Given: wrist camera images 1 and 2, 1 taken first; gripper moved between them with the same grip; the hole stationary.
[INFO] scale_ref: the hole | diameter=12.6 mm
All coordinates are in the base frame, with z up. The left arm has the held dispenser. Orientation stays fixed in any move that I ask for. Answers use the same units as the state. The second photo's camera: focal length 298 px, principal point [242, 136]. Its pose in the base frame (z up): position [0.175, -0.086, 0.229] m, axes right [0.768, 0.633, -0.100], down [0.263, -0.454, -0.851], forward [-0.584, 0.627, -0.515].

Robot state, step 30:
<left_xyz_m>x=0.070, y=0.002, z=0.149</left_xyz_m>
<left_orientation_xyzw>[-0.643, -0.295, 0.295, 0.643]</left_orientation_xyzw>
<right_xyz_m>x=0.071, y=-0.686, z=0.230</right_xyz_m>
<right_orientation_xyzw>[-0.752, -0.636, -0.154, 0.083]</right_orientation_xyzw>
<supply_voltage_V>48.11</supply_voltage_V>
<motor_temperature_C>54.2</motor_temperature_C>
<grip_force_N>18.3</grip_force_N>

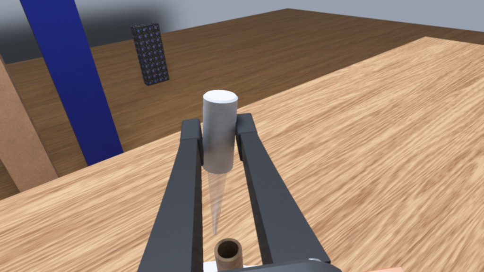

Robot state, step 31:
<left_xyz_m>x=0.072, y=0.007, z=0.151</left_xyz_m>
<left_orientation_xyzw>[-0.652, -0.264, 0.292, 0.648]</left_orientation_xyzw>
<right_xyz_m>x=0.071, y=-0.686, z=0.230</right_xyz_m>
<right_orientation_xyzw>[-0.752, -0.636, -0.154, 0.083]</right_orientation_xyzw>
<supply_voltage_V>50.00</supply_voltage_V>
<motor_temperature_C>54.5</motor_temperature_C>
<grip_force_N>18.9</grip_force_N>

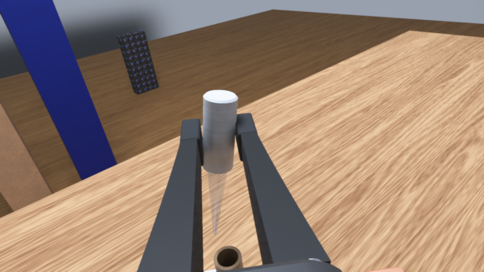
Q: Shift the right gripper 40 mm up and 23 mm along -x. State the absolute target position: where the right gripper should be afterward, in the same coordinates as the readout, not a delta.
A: x=0.048, y=-0.686, z=0.270

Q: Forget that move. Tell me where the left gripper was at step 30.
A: x=0.070, y=0.002, z=0.149

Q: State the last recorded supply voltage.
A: 50.00 V

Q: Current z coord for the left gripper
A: 0.151
